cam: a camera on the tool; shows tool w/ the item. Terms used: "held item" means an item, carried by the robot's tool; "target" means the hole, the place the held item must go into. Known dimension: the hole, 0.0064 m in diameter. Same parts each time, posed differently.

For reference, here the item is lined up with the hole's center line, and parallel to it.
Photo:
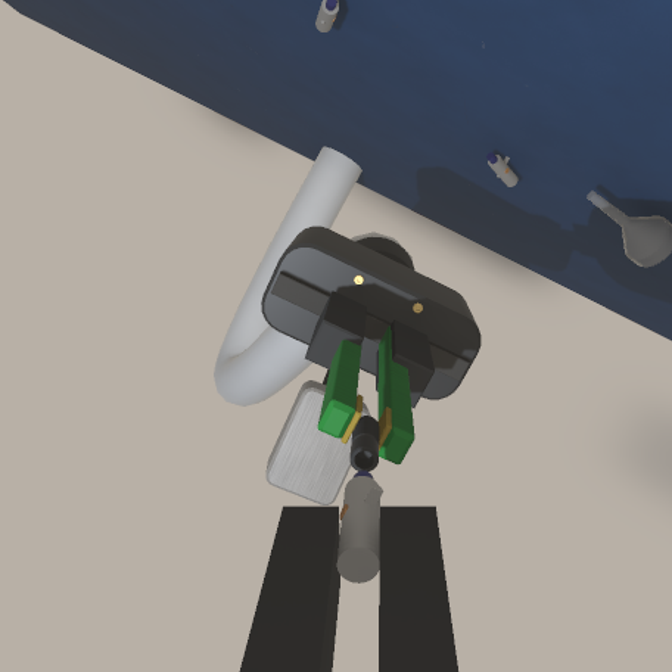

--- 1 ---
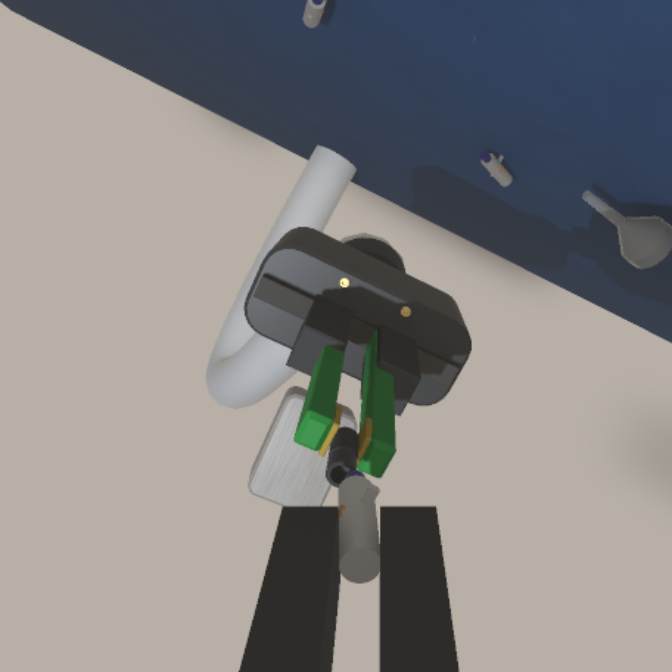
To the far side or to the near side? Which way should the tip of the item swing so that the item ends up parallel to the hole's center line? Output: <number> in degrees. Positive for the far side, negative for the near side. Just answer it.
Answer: 0
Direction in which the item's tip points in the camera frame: [-0.08, -0.30, 0.95]

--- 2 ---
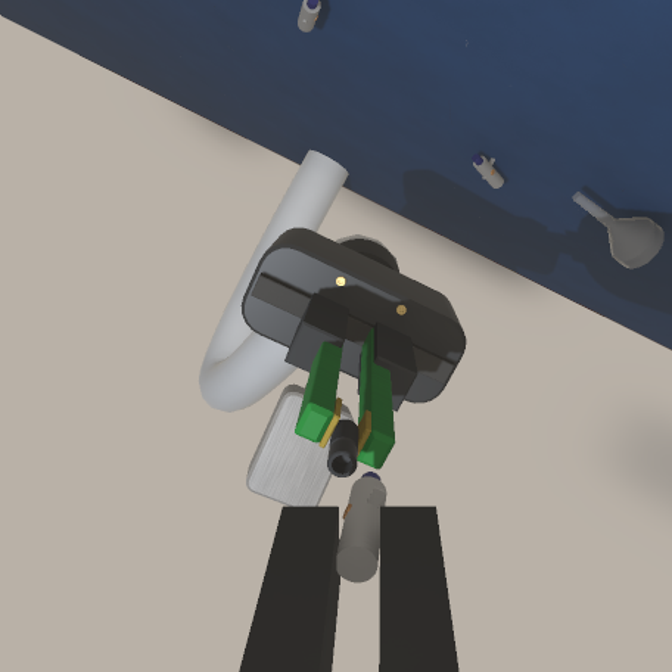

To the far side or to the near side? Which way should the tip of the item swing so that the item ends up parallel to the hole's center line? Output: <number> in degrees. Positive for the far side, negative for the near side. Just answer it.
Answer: 0
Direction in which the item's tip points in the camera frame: [0.07, -0.28, 0.96]

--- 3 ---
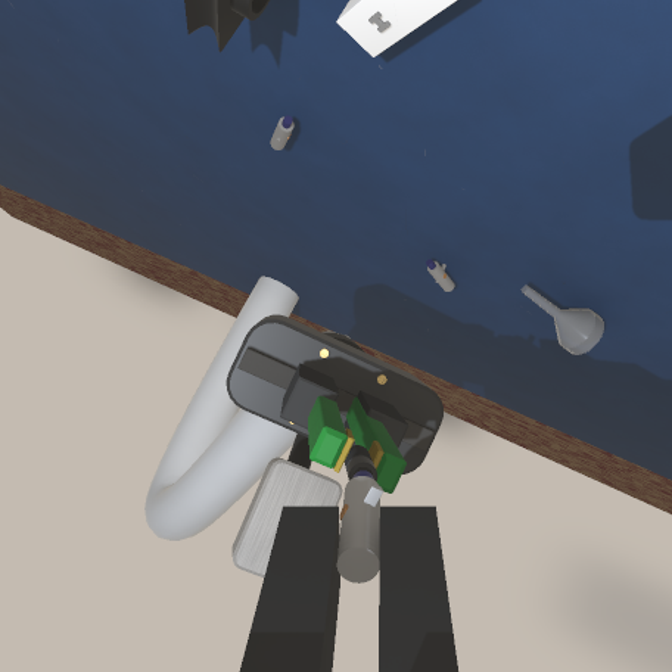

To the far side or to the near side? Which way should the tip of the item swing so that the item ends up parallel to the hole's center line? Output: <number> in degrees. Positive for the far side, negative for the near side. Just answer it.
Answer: 12
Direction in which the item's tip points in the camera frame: [0.00, -0.29, 0.96]
